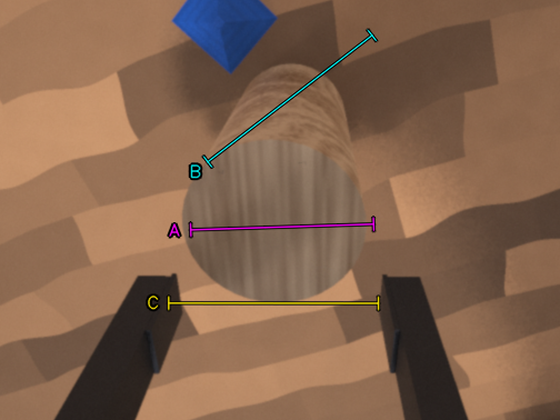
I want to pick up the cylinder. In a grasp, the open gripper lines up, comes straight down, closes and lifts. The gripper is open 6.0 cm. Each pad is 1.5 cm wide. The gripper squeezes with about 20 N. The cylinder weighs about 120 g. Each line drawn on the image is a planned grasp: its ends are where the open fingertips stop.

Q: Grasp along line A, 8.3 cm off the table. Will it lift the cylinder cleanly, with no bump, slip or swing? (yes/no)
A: yes
